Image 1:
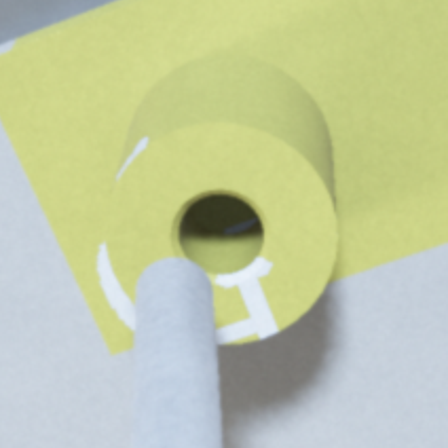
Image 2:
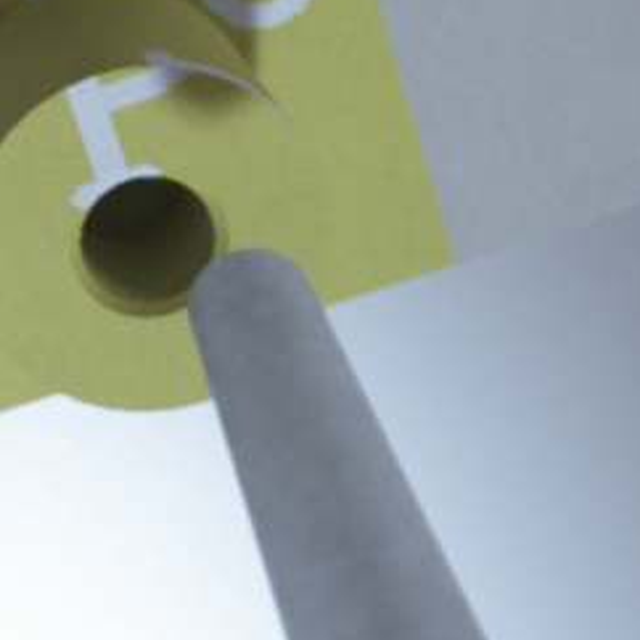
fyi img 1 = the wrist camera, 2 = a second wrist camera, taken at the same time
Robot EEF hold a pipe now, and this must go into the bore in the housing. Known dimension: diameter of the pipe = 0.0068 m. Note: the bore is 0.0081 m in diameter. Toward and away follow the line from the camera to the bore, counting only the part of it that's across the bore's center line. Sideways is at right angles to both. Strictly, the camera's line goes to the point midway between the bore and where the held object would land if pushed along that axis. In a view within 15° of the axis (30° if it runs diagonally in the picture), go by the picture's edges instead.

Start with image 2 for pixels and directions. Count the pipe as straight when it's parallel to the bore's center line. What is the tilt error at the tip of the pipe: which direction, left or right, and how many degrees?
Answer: Right, 3°
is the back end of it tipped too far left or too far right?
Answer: left
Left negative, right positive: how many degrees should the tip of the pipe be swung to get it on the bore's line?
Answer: -3°
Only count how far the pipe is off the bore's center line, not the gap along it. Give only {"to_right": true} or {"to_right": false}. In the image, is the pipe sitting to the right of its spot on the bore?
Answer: {"to_right": true}
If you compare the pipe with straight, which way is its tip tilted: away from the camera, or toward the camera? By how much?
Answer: Away from the camera, 4 degrees
